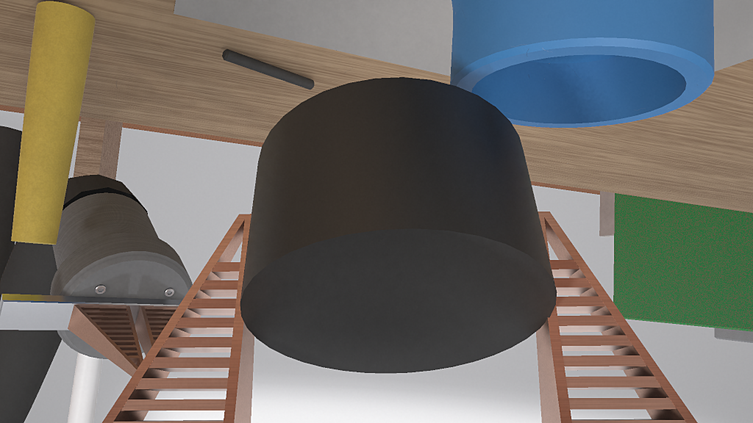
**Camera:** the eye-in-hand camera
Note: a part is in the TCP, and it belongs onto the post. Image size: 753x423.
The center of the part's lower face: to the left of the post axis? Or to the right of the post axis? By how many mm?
Left, 34.9 mm
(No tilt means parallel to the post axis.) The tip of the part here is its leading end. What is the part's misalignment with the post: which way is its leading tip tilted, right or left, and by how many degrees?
Left, 9 degrees
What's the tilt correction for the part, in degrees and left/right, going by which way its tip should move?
9° right
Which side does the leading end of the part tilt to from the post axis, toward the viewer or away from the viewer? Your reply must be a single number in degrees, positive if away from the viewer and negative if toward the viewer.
+28
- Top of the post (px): (572, 95)
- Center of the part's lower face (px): (390, 178)
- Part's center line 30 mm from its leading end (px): (397, 315)
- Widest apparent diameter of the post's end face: 253 px
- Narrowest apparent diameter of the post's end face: 81 px
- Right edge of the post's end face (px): (699, 95)
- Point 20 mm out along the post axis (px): (570, 193)
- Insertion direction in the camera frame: [0.07, -0.99, 0.13]
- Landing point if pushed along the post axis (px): (396, 87)
